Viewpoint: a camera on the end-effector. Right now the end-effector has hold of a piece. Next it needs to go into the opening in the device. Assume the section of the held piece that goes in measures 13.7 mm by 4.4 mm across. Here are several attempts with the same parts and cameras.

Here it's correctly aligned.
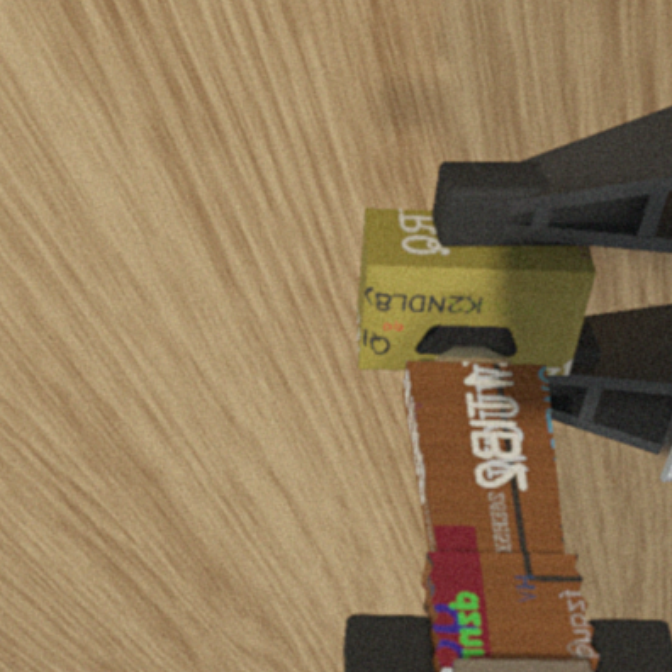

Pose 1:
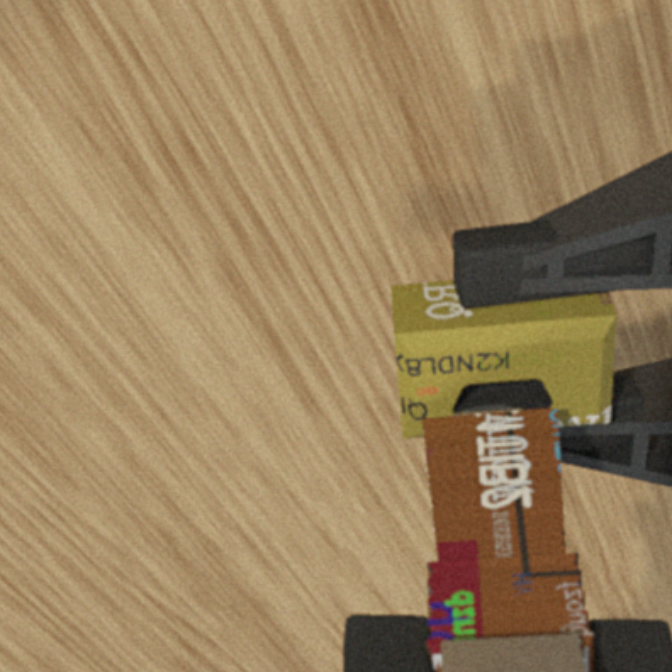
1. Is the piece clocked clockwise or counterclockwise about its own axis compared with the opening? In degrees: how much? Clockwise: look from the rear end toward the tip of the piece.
2 degrees counterclockwise
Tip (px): (488, 410)
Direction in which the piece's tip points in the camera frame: [0.06, -0.56, 0.82]

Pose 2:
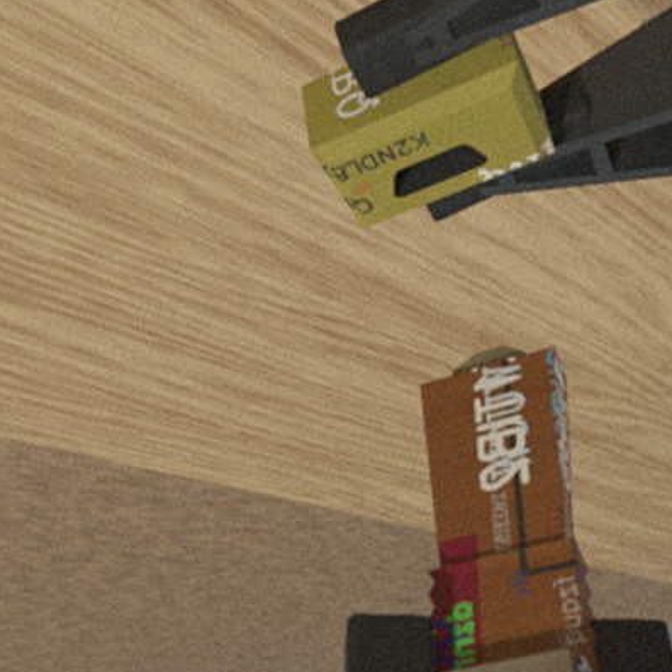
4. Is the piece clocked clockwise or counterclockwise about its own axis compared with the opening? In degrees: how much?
2 degrees clockwise
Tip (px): (490, 353)
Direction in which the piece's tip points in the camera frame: [0.04, -0.74, 0.68]

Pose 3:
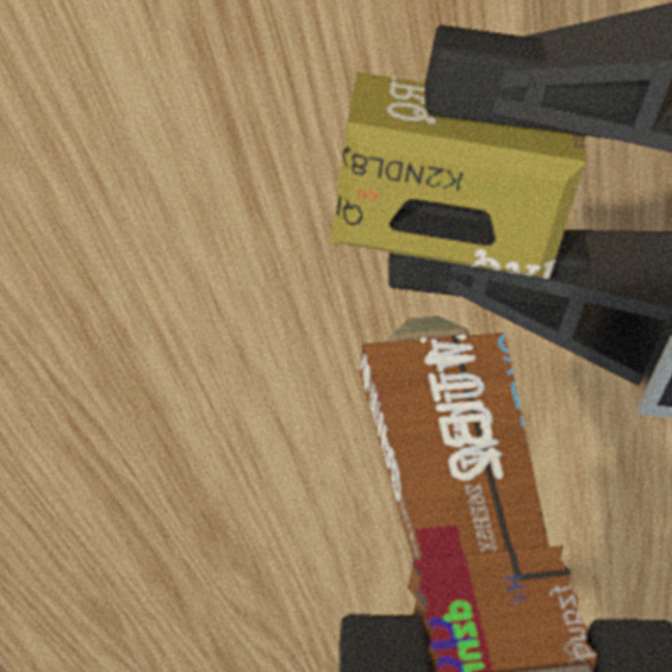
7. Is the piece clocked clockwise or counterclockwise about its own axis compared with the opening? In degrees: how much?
4 degrees counterclockwise
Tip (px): (423, 321)
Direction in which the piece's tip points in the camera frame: [-0.14, -0.82, 0.55]
